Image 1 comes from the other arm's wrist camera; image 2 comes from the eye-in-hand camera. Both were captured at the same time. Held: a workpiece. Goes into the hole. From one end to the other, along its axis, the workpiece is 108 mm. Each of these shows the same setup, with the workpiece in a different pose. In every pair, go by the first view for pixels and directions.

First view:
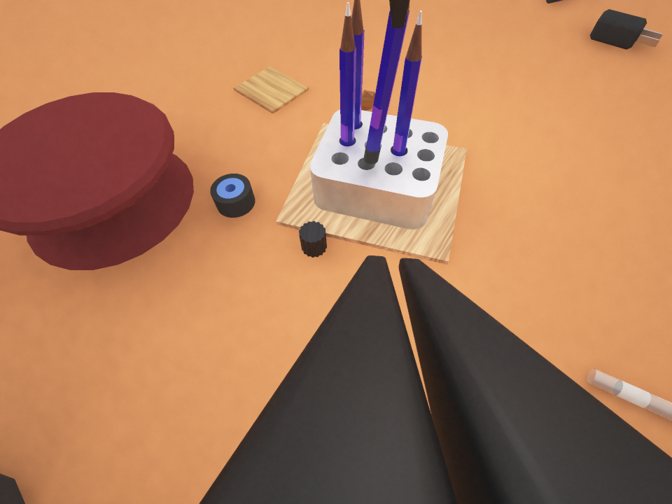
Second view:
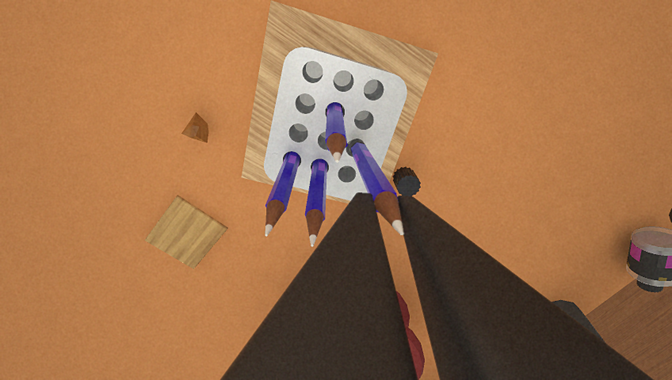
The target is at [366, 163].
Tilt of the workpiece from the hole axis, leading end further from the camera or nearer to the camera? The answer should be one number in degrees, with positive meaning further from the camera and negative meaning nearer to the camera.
1.7
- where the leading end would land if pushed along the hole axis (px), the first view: [370, 164]

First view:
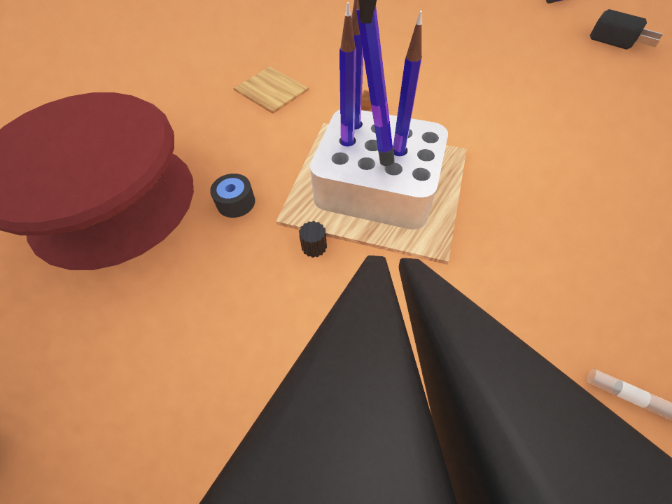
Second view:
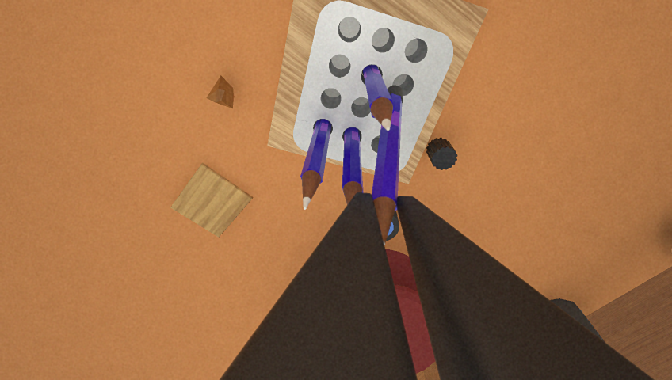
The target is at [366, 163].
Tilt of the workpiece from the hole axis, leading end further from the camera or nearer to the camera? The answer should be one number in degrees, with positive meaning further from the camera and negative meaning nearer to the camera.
-6.8
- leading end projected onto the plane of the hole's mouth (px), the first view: [387, 163]

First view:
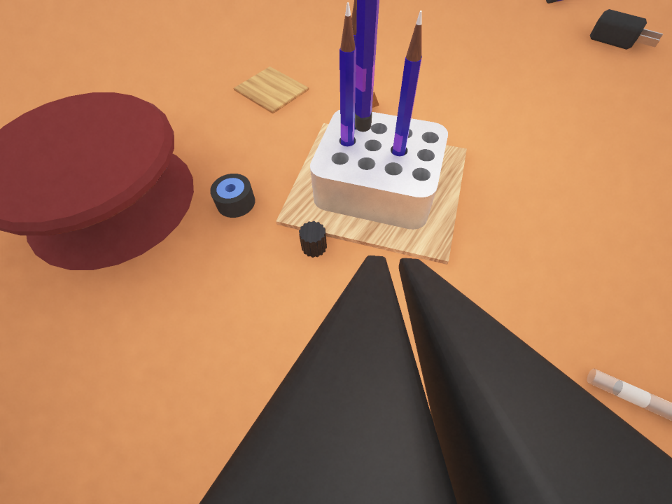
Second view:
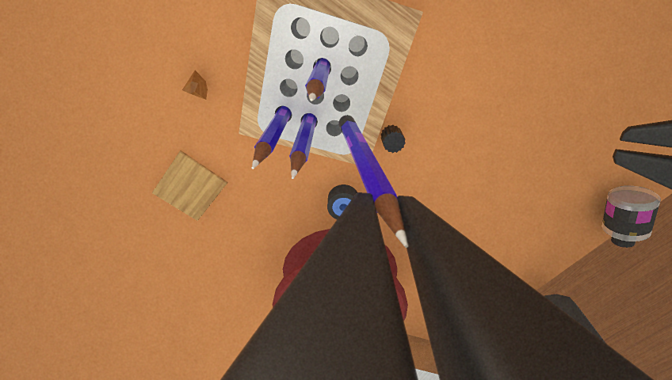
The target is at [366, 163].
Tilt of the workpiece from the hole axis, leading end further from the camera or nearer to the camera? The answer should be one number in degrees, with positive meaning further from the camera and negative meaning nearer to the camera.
7.6
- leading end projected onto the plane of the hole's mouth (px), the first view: [361, 166]
